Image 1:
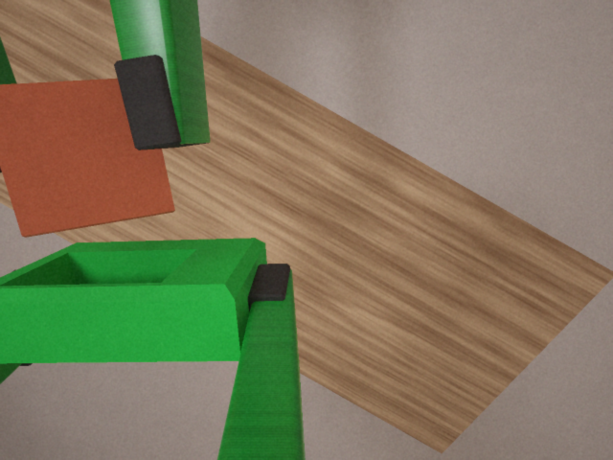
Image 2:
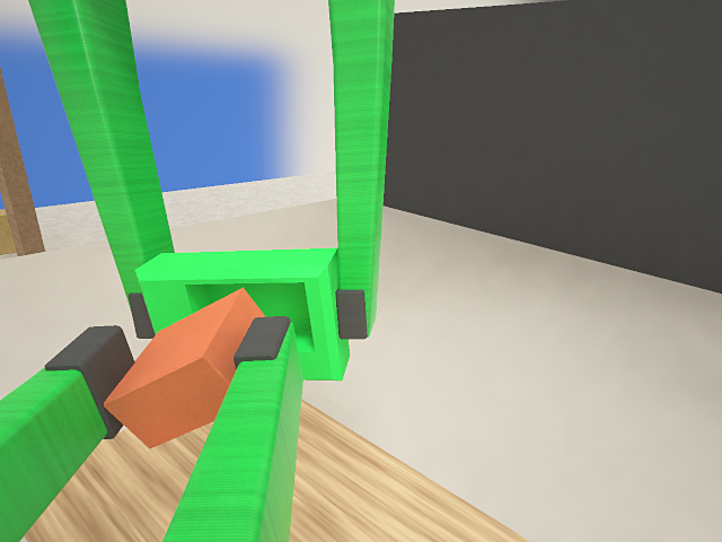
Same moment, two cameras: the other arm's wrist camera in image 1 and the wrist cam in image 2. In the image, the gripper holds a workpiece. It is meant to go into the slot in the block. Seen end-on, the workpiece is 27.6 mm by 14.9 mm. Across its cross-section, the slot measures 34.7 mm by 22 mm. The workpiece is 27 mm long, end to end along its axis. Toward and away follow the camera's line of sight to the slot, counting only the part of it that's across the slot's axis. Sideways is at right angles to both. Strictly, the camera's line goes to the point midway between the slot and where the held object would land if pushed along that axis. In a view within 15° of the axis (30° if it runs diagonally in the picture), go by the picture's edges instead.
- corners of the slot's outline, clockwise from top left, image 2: x=184, y=284, x=304, y=282, x=315, y=352, x=203, y=351
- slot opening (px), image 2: x=250, y=318

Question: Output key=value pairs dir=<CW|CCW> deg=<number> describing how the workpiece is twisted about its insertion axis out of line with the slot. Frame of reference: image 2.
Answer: dir=CCW deg=24
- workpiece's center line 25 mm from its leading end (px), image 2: x=178, y=398
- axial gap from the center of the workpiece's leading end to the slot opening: 11 mm
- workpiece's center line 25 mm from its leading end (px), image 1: x=77, y=100

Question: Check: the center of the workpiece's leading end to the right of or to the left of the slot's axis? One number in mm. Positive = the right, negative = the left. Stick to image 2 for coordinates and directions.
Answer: -5

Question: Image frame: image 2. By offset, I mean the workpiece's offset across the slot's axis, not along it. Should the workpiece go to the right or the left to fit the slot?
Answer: It should go to the right.
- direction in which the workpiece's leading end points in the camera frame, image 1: [0.14, 0.97, 0.21]
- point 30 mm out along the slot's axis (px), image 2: x=200, y=384
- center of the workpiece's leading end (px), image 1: x=108, y=220
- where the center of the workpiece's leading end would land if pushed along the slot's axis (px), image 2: x=235, y=310
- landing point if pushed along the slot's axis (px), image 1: x=118, y=269

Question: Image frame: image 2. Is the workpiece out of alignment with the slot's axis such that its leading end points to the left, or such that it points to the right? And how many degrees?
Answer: left, 7°
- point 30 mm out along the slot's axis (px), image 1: x=80, y=132

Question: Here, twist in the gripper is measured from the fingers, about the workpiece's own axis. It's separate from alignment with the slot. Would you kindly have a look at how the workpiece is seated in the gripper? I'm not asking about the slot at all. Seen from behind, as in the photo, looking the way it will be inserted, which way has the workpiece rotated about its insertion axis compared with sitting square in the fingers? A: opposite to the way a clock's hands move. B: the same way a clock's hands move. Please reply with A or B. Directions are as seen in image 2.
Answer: A

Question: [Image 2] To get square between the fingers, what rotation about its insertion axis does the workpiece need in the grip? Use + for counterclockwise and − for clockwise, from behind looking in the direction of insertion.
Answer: -24°
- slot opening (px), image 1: x=108, y=265
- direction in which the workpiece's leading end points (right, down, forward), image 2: [0.04, -0.47, 0.88]
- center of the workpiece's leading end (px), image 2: x=218, y=331

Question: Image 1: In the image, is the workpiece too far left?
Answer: No

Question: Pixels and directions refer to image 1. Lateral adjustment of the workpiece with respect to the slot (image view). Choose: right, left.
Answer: Left

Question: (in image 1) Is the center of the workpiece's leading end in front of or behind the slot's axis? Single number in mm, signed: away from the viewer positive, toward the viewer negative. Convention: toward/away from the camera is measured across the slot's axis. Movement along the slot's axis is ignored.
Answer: -4

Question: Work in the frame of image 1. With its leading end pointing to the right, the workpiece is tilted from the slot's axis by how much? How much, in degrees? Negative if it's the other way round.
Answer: 3

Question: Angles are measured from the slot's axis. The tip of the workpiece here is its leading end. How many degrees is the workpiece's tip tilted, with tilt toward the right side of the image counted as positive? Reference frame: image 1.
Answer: 3°
